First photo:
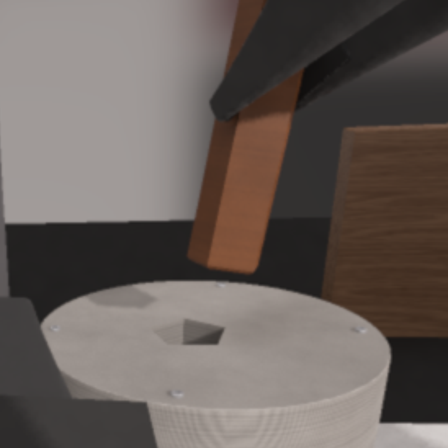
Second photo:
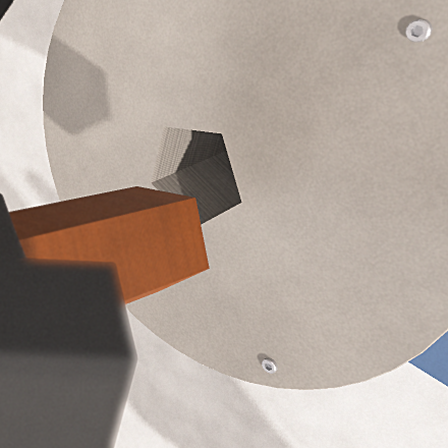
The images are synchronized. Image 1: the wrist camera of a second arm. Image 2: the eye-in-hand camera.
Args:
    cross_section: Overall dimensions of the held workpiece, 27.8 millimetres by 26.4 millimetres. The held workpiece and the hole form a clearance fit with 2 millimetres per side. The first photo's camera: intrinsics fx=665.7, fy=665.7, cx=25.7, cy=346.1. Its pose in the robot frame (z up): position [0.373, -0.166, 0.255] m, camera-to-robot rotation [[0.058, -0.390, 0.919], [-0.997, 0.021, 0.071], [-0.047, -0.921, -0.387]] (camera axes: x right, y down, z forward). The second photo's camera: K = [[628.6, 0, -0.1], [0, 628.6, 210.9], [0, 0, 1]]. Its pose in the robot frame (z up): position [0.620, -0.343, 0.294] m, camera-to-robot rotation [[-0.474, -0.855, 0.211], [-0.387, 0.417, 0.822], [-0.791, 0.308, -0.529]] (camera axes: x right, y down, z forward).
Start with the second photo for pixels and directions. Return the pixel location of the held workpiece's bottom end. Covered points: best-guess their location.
(164, 236)

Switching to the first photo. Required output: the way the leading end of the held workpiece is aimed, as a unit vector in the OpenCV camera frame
[-0.13, 0.94, 0.30]

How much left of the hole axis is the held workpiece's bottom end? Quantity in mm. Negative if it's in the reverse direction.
-12.3

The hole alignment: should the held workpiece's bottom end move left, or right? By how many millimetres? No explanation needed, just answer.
12.3 mm left

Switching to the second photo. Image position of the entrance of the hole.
(192, 175)

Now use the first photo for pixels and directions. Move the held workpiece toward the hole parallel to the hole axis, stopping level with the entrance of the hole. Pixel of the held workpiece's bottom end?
(218, 343)

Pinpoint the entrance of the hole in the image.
(188, 332)

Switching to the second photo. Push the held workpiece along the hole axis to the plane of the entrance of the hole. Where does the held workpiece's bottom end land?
(240, 198)

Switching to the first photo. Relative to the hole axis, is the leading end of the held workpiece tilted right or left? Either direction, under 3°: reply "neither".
Left

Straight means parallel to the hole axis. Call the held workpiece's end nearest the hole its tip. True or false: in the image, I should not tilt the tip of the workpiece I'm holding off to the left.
True

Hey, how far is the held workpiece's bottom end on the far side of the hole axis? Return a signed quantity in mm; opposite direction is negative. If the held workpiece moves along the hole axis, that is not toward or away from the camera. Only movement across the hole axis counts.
-10.8

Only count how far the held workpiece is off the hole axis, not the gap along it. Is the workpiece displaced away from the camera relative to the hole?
No

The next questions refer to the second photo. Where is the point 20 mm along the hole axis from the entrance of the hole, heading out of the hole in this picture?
(148, 195)

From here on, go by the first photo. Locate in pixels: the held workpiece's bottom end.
(223, 266)

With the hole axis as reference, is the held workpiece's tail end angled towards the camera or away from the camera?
Away

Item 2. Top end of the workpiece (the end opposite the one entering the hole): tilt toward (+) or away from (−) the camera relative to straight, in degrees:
-8°

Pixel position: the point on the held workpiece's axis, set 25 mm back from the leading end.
(237, 201)

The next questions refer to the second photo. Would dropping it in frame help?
No

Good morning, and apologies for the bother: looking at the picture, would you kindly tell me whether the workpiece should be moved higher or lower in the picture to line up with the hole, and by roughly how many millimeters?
Higher, by 11.8 mm
